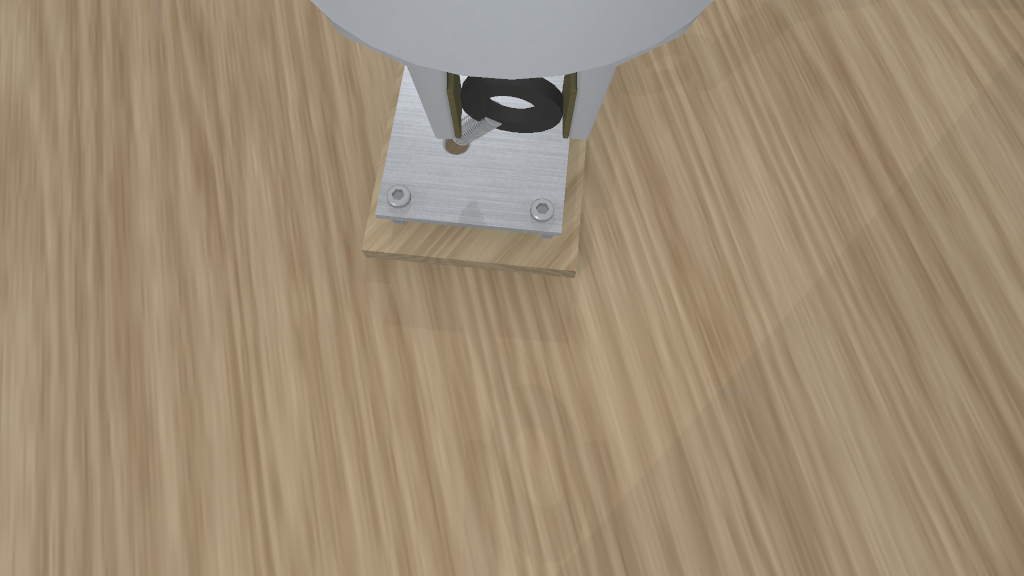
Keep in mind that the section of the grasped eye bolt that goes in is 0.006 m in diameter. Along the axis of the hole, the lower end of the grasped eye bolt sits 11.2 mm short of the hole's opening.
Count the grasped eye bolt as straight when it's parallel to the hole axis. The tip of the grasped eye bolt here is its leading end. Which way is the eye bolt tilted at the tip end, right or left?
Left

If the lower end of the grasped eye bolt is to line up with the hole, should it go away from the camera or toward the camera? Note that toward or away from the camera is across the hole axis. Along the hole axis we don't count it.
Away

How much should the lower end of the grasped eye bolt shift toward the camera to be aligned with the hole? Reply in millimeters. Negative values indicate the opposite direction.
-5.0

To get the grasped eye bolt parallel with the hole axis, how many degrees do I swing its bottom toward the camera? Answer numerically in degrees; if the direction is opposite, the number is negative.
20

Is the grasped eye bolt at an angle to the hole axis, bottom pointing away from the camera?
Yes
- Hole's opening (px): [456, 142]
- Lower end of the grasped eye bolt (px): [460, 134]
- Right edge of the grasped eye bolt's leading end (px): [471, 134]
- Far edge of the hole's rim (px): [455, 132]
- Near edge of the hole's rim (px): [458, 152]
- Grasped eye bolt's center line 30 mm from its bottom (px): [525, 94]
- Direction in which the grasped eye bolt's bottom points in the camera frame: [-0.52, 0.06, 0.85]
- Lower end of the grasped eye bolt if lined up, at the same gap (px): [452, 118]
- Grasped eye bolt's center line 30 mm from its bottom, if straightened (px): [448, 50]
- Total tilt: 34 degrees
